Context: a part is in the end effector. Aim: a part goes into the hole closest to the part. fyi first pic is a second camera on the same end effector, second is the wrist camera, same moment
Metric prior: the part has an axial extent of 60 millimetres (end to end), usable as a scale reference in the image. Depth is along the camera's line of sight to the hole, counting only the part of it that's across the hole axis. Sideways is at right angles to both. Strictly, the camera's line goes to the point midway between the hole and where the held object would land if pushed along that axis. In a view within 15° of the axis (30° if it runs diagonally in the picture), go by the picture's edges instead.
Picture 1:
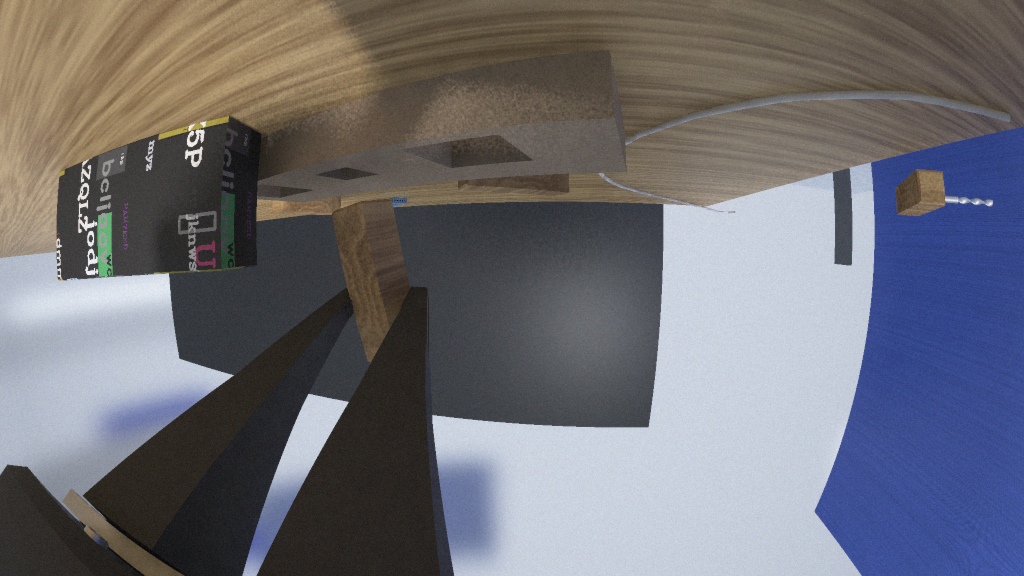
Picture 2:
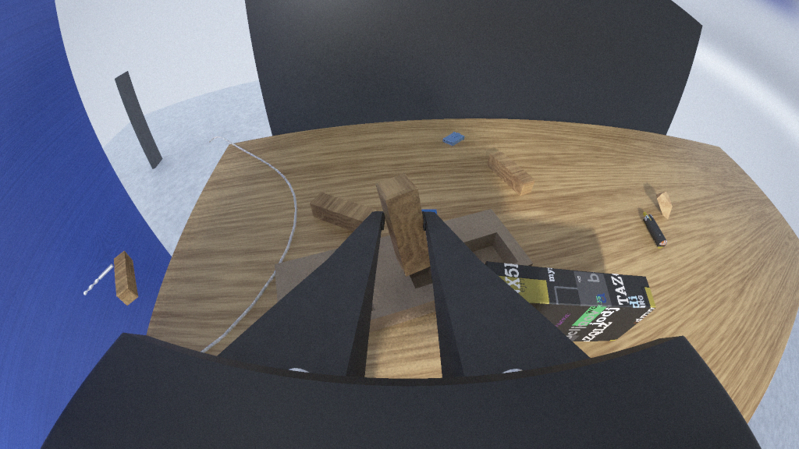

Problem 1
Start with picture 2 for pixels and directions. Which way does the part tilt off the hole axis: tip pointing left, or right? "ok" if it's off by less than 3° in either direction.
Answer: right

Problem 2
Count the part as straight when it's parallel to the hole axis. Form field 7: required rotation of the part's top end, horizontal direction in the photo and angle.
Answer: Right, 11°

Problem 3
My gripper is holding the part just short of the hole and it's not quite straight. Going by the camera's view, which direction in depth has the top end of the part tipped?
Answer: Away from the camera

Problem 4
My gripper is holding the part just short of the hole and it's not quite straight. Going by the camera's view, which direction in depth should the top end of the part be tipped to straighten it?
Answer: Toward the camera

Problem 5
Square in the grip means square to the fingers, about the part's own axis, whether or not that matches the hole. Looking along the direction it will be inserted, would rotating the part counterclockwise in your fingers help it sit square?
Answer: No

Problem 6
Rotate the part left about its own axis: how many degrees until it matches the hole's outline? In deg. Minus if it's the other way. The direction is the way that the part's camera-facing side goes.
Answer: 2

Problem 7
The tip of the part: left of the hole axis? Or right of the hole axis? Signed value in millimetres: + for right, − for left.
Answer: -6.9
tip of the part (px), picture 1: (361, 204)
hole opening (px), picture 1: (346, 174)
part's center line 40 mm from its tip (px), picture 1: (384, 308)
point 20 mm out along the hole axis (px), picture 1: (345, 226)
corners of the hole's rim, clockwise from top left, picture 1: (313, 174), (346, 167), (379, 174), (346, 180)
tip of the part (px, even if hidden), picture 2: (413, 263)
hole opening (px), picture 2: (423, 273)
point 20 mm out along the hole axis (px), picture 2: (425, 255)
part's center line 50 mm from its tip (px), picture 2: (399, 200)
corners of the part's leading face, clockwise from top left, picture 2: (399, 260), (419, 252), (428, 266), (407, 275)
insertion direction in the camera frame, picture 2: [0.00, 0.70, 0.72]
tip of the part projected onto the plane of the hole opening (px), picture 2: (412, 274)
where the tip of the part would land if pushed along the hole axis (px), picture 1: (362, 172)

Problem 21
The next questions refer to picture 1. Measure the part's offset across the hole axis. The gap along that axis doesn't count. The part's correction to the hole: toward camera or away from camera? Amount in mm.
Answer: Away from camera, 3.3 mm.
